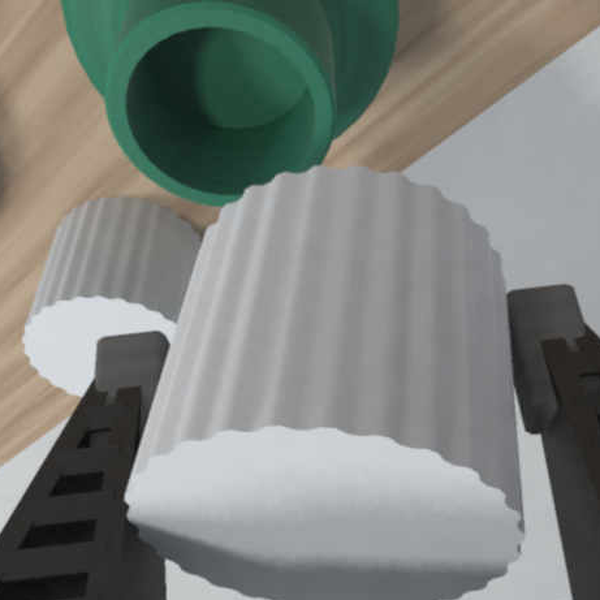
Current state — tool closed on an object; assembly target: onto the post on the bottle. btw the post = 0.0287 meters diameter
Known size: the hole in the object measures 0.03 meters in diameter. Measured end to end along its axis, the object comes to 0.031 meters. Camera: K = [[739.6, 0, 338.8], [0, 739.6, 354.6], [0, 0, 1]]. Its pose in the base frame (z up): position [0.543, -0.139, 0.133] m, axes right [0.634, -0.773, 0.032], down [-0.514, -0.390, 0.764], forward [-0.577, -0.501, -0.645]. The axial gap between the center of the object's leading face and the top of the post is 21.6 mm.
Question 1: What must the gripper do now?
Swing the object's rear end 7 degrees to the right, pivoting on its leading end. Shift the object 16 mm to the left and 8 mm toward the viewer. Then guide it straight on.
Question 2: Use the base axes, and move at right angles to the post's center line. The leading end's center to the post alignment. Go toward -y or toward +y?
+y
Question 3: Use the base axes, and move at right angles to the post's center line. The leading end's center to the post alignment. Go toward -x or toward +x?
-x
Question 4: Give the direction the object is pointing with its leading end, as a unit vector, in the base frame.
[0.08, -0.08, -0.99]
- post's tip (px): (222, 119)
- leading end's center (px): (349, 291)
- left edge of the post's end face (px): (109, 113)
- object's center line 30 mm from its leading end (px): (323, 529)
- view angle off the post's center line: 33 degrees
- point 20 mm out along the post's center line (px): (208, 223)
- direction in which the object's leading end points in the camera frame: [0.09, -0.77, 0.63]
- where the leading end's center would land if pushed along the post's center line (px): (342, 178)
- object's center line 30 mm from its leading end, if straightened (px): (363, 528)
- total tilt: 7 degrees
